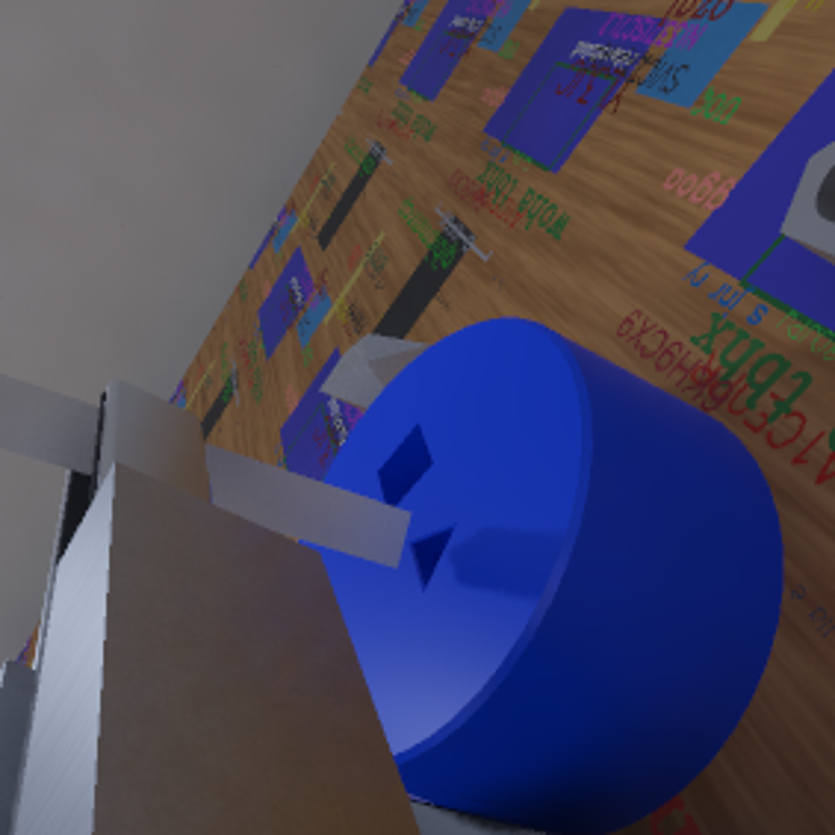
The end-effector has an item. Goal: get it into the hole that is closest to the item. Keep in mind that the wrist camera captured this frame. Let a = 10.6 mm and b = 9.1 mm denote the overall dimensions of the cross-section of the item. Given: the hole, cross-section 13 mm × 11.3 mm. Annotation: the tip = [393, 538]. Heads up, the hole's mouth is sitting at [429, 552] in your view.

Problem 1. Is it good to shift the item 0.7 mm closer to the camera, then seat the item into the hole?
Not yet. That move goes the wrong way. Tilt the item's tail end 6° up in the image and 11° farther from the camera, pivoting on its tip. Roll it 10° clockwise, as seen from its tail end. Shift the item 0.7 mm farther from the camera. Then push it straight in.
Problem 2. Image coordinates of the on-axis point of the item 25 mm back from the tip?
[282, 502]
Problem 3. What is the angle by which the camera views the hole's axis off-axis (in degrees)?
59
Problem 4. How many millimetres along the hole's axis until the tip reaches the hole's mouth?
8.1 mm
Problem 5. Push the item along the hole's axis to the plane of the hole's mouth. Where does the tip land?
[430, 555]
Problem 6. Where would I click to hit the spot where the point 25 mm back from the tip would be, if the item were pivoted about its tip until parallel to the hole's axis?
[277, 484]
